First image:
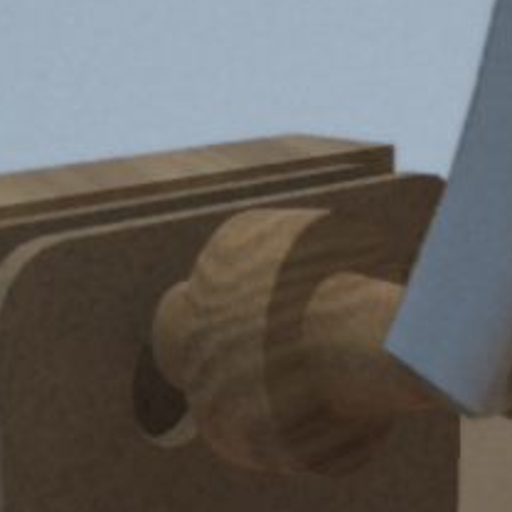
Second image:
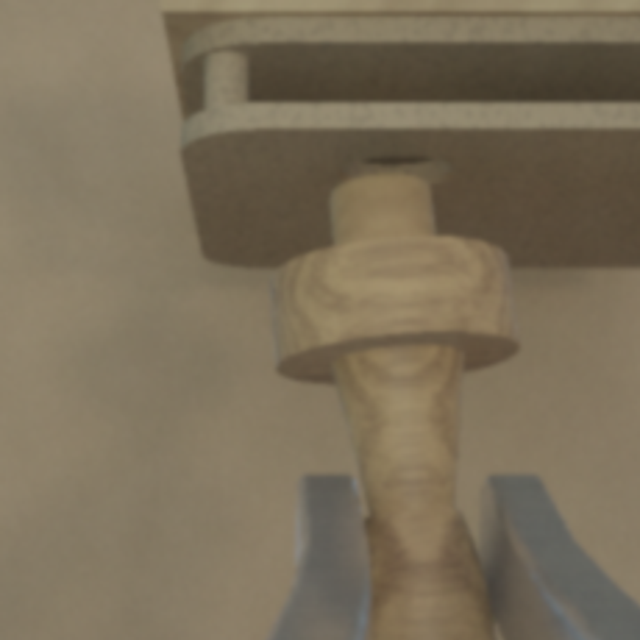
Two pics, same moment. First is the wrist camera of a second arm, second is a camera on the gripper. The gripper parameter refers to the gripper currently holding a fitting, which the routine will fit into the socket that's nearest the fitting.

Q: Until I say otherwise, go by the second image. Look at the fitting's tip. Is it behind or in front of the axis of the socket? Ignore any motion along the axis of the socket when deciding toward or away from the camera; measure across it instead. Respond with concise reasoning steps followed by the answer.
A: The second image: tip at (379, 190), socket at (397, 173)
The first image: tip at (185, 335), socket at (177, 383)
Let g be the gap along the axis, d the offset away from the second image's camera, and s the offset to the right in the second image
s ≈ -2.2 mm
In the second image it looks 2.0 mm out along the axis: 0.96 g + 0.27 d = 2.0
In the first image it looks -5.2 mm across the axis (down is positive): 0.9 d - 0.43 s = -5.2
Solving: g = 4.0 mm, d = -6.8 mm
Answer: In front
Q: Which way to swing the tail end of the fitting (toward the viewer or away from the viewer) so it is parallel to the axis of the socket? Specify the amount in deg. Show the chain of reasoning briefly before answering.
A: If it were straight, the fitting would be seen about 75° from end-on
It's seen about 71° from end-on
Its tail end leans 75 - 71 = 4° toward the viewer, so its tip points away from the viewer
Answer: 4 deg away
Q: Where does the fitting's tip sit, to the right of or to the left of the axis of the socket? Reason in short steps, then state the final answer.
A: Tip at (379, 190), socket at (397, 173)
Gap along the axis ≈ 4.0 mm
Pushed straight in, it lands at (378, 158)
Its miss has a component of 18.2 px to the left
Scale that way ≈ 8.35 px/mm
Offset = 18.2 / 8.35 = 2.2 mm
Answer: Left
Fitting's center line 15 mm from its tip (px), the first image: (299, 342)
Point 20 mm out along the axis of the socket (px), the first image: (319, 413)
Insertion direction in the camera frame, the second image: [0.00, -0.97, 0.25]
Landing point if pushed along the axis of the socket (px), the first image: (157, 330)
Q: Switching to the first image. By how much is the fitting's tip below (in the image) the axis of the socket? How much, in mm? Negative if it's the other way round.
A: -5.3
